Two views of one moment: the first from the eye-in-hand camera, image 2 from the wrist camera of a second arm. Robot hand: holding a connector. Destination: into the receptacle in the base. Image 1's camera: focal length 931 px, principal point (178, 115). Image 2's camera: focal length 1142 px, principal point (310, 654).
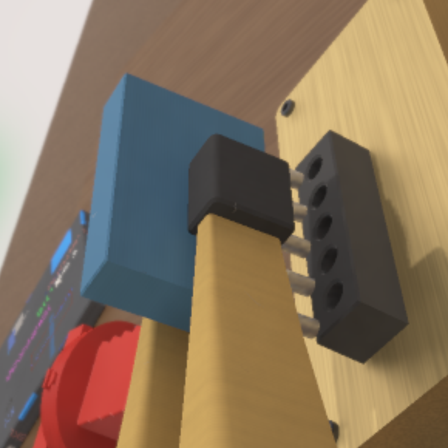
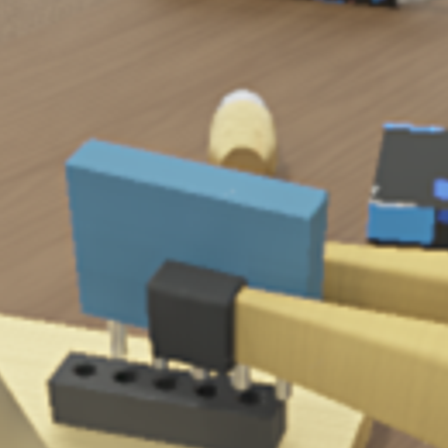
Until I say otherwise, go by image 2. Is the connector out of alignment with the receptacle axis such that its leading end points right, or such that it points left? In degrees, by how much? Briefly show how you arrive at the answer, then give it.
Leading end at (200, 373)
30 mm back along its center line: (197, 218)
If it were straight, that would be at (193, 211)
The difference has a component of 2.8 px right
At about 6.19 px/mm, that's 2.8 / 6.19 = 0.5 mm
Its back end leans asin(0.5 / 30) = 1° that way, so its leading end points left
Final answer: left, 1°

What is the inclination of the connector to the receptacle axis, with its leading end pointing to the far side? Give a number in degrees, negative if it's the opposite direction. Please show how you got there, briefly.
Leading end at (200, 373)
30 mm back along its center line: (197, 218)
If it were straight, that would be at (193, 211)
The difference has a component of 6.2 px to the near side
At about 2.75 px/mm, that's 6.2 / 2.75 = 2.3 mm
Its back end leans asin(2.3 / 30) = 4° that way, so its leading end points to the far side
Final answer: 4

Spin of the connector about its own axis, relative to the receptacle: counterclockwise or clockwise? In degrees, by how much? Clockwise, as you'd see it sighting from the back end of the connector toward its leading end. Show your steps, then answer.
Across its leading end, its midline runs from (112, 351) to (291, 396)
Matched to the receptacle, that would run from (109, 355) to (293, 392)
So it's rolled about 4° clockwise
Final answer: clockwise, 4°

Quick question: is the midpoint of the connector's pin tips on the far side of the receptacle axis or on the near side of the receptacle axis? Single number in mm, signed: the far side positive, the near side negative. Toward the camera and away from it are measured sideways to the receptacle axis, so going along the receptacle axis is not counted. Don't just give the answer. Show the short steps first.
Image 2: leading end at (200, 373), receptacle at (167, 382)
Image 1: leading end at (305, 249), receptacle at (322, 226)
Let g be the gap along the axis, d the offset away from image 2's camera, and s the offset to the right in image 2
s ≈ 6.2 mm
In image 2 it looks 1.3 mm out along the axis: 0.85 g + 0.53 d - 0.01 s = 1.3
In image 1 it looks 4.7 mm across the axis (down is positive): -0.97 d + 0.26 s = 4.7
Solving: g = 3.6 mm, d = -3.2 mm
Final answer: -3.2
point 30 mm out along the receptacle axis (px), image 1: (174, 154)
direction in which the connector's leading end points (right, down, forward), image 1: [0.89, 0.36, 0.29]
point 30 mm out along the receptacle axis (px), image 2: (156, 225)
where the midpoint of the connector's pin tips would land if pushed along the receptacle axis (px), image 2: (201, 390)
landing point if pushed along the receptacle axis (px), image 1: (323, 257)
